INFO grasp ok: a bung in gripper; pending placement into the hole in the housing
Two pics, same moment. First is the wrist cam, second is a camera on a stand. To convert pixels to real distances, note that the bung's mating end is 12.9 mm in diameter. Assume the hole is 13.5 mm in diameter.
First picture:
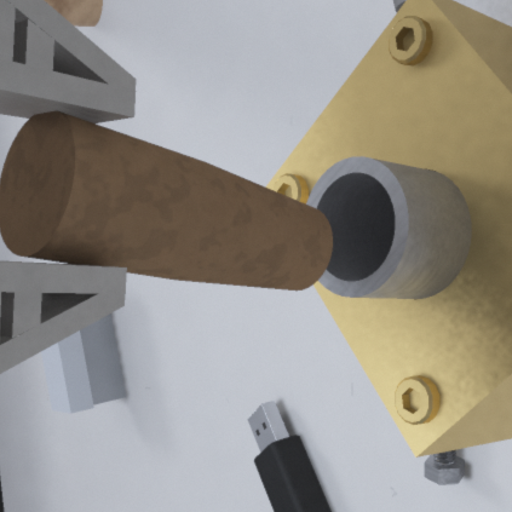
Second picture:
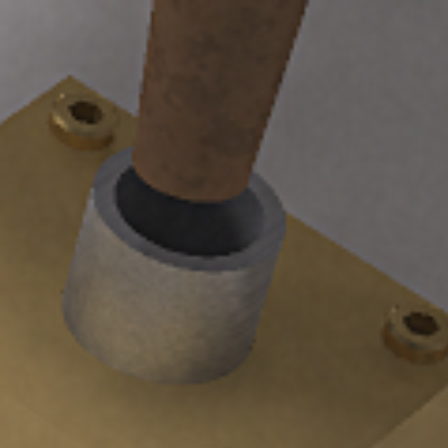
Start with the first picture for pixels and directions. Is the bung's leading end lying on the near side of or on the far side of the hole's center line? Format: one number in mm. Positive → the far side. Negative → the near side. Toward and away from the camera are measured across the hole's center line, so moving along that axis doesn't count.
2
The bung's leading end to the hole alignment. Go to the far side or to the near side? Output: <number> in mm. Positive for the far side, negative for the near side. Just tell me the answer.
-2
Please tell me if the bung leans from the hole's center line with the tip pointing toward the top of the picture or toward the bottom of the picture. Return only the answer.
down
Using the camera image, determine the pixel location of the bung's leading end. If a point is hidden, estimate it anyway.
(300, 248)
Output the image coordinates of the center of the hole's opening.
(352, 227)
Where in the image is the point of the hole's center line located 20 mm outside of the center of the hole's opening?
(228, 213)
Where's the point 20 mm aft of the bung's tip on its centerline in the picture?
(166, 215)
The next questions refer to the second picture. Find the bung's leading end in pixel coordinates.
(190, 168)
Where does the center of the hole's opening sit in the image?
(189, 206)
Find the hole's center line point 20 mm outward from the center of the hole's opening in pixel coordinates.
(240, 25)
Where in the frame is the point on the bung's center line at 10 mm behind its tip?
(213, 69)
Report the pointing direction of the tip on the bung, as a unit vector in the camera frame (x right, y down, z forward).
[-0.18, 0.76, 0.62]
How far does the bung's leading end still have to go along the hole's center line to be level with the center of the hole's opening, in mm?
7 mm
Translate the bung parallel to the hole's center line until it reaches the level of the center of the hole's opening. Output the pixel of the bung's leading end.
(173, 228)
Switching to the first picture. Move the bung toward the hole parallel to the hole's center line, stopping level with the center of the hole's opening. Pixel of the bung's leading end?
(338, 251)
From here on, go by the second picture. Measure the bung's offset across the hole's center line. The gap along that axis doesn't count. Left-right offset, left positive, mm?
1 mm
